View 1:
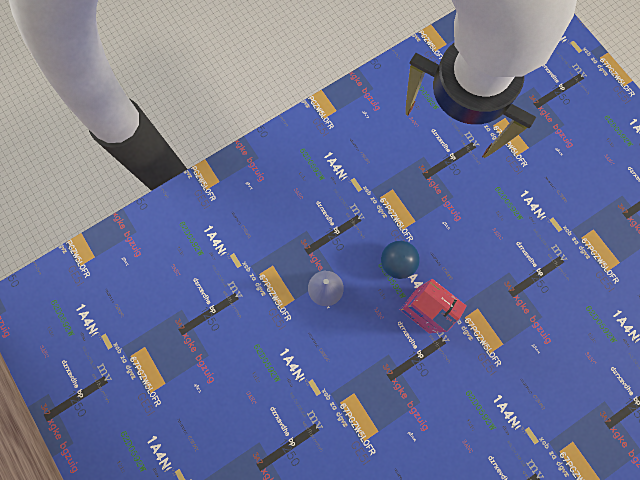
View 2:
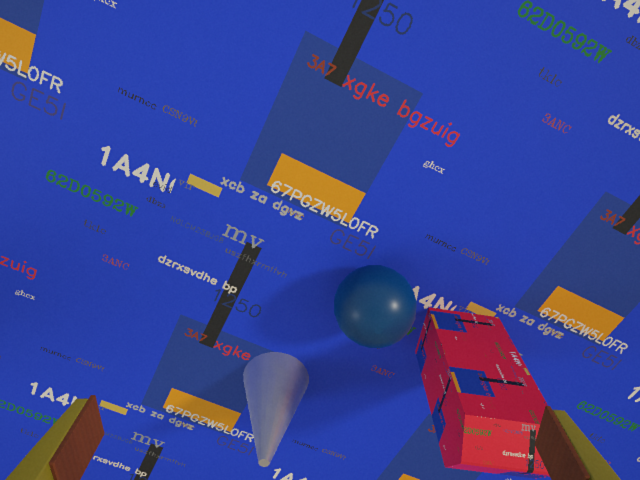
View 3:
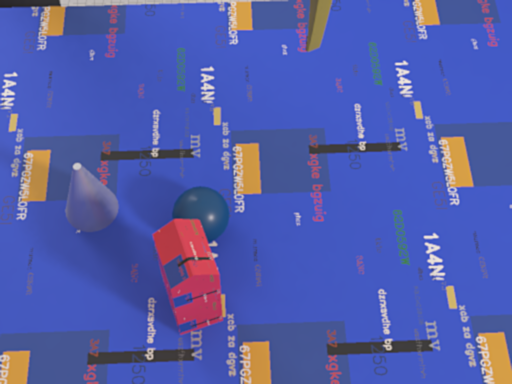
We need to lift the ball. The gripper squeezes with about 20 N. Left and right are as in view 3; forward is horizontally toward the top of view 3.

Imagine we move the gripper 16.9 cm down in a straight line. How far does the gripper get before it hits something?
All the way
